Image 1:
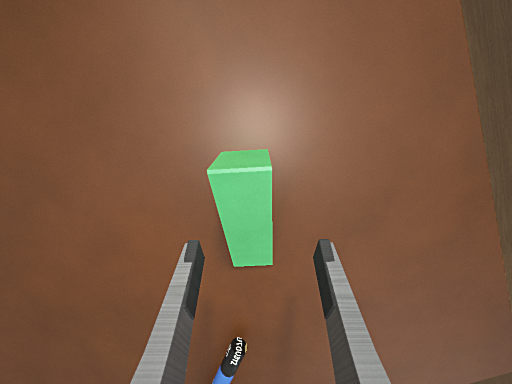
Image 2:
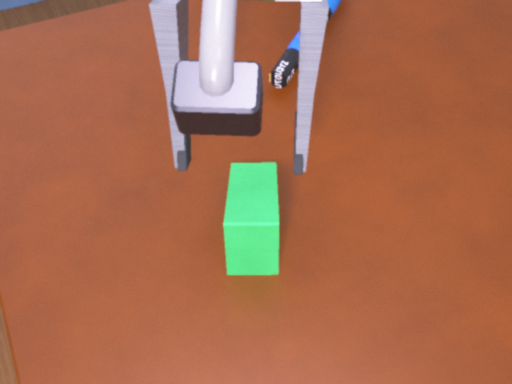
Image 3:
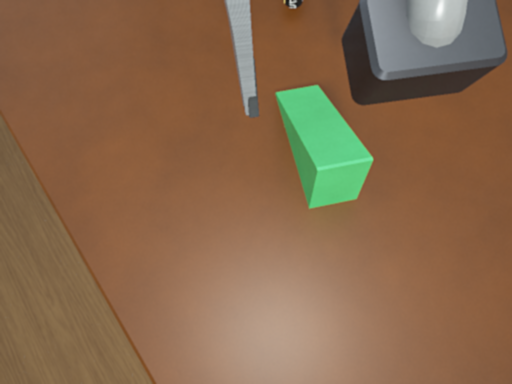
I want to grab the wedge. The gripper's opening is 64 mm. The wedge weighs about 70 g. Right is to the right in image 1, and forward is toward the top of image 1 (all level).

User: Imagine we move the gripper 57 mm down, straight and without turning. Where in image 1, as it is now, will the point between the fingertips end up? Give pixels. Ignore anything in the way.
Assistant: (258, 207)

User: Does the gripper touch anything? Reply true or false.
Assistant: true

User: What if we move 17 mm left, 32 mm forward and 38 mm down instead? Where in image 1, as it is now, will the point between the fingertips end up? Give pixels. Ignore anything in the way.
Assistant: (233, 175)

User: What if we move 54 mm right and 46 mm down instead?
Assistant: (329, 213)

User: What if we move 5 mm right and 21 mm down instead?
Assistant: (265, 229)
